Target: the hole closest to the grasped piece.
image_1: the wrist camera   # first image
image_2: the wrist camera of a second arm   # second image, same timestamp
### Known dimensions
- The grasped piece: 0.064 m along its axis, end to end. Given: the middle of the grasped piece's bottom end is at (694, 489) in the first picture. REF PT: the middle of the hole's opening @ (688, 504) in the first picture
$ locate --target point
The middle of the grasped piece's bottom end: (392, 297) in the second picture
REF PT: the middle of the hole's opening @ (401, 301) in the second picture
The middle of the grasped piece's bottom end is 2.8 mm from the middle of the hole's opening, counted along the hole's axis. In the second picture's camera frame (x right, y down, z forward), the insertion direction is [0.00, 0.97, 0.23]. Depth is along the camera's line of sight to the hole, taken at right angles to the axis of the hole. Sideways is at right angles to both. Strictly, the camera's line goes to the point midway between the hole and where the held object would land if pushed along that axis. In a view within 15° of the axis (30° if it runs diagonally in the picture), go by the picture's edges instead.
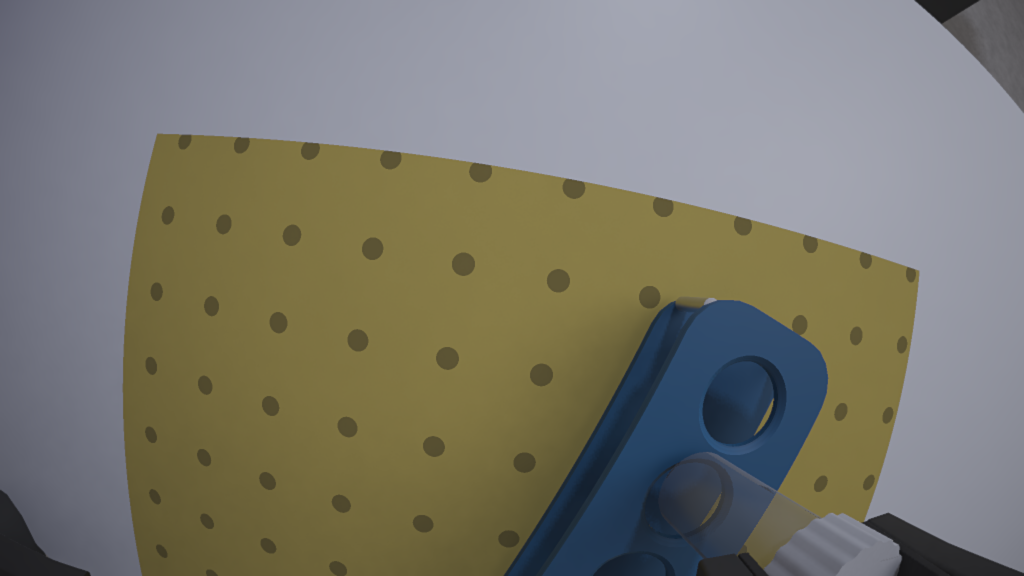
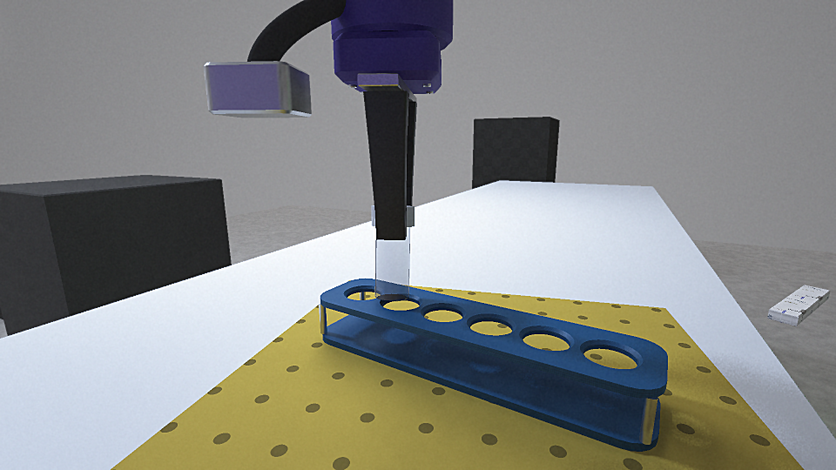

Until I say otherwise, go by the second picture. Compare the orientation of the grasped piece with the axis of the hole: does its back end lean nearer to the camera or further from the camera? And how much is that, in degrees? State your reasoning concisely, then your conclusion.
If it were straight, the grasped piece would be seen about 68° from end-on
It's seen about 76° from end-on
Its back end leans 76 - 68 = 8° further from the camera, so its leading end points nearer to the camera
Final answer: further, 8 degrees

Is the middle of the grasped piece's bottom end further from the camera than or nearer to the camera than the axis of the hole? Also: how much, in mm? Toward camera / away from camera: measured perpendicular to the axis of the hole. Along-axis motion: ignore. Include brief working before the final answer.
The second picture: leading end at (392, 297), hole at (401, 301)
The first picture: leading end at (694, 489), hole at (688, 504)
Let g be the gap along the axis, d the offset away from the second picture's camera, and s the offset to the right in the second picture
s ≈ -6.3 mm
In the second picture it looks 2.9 mm out along the axis: 0.92 g + 0.38 d = 2.9
In the first picture it looks 4.1 mm across the axis (right is positive): 0.85 d - 0.52 s = 4.1
Solving: g = 2.8 mm, d = 1.0 mm
Final answer: further, 1.0 mm

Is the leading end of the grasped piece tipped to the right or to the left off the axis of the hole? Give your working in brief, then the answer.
Leading end at (392, 297)
30 mm back along its center line: (392, 255)
If it were straight, that would be at (391, 256)
The difference has a component of 1.3 px to the right
At about 1.46 px/mm, that's 1.3 / 1.46 = 0.9 mm
Its back end leans asin(0.9 / 30) = 2° that way, so its leading end points to the left
Final answer: left
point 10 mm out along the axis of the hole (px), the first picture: (700, 519)
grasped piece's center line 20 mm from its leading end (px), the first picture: (731, 519)
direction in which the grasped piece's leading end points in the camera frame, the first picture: [-0.14, -0.01, 0.99]
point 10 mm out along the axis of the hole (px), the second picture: (401, 288)
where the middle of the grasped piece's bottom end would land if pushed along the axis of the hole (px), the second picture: (392, 301)
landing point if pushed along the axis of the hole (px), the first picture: (690, 485)

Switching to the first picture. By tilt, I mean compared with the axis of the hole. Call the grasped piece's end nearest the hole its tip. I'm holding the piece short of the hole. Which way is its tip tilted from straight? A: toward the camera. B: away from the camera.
A

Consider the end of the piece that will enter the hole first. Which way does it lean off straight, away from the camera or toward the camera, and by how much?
Toward the camera, 6°
